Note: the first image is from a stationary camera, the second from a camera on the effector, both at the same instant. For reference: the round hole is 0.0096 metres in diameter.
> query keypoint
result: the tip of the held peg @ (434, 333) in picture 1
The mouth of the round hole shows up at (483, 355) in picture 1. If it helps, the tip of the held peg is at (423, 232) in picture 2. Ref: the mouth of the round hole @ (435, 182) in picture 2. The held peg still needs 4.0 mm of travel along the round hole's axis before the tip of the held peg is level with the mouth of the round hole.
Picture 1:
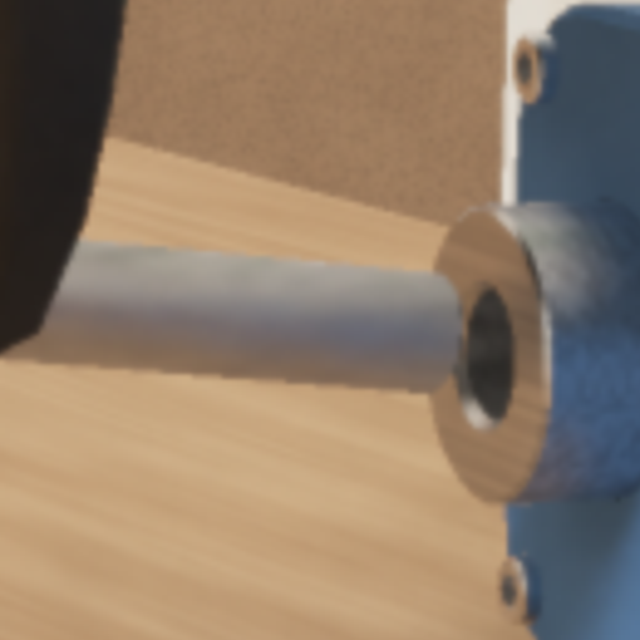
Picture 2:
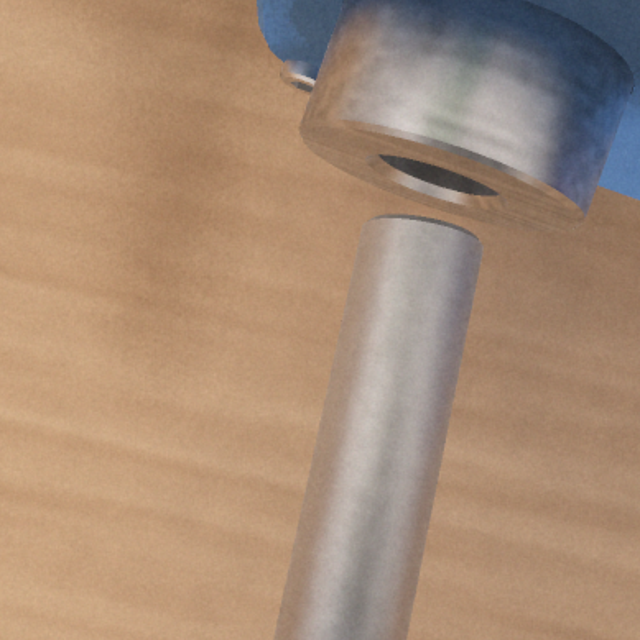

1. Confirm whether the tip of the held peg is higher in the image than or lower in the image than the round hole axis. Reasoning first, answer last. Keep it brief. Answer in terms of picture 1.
Tip at (434, 333), round hole at (483, 355)
Gap along the axis ≈ 4.0 mm
Pushed straight in, it lands at (484, 331)
Its miss has a component of 24.3 px up in the image
Scale that way ≈ 13.65 px/mm
Offset = 24.3 / 13.65 = 1.8 mm
Answer: higher
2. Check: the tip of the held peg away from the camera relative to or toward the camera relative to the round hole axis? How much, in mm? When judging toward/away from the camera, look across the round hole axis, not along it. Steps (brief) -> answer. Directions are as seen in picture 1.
Picture 1: tip at (434, 333), round hole at (483, 355)
Picture 2: tip at (423, 232), round hole at (435, 182)
Let g be the gap along the axis, d the offset away from picture 1's camera, and s the offset downward in picture 1
s ≈ -1.8 mm
In picture 1 it looks 3.5 mm out along the axis: 0.91 g + 0.41 d = 3.5
In picture 2 it looks 0.4 mm across the axis (right is positive): -1.0 d + 0.08 s = 0.4
Solving: g = 4.1 mm, d = -0.5 mm
Answer: toward, 0.5 mm
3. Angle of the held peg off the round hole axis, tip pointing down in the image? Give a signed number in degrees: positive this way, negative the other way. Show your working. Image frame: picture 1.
Tip at (434, 333)
30 mm back along its center line: (72, 302)
If it were straight, that would be at (47, 351)
The difference has a component of 47.6 px up in the image
At about 14.24 px/mm, that's 47.6 / 14.24 = 3.3 mm
Its tail end leans asin(3.3 / 30) = 6° that way, so its tip points down in the image
Answer: 6
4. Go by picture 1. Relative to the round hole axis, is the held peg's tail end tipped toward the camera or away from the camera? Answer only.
toward
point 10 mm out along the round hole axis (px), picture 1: (358, 361)
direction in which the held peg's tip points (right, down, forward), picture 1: [0.84, 0.05, 0.55]
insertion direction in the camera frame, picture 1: [0.91, -0.06, 0.42]
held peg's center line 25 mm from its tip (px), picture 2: (352, 574)
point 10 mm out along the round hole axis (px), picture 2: (390, 308)
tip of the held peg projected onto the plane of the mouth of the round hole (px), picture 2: (442, 179)
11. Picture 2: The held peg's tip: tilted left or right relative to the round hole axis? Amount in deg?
left, 8 degrees
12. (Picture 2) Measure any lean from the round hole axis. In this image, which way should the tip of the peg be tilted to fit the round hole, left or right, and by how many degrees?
Right, 8 degrees
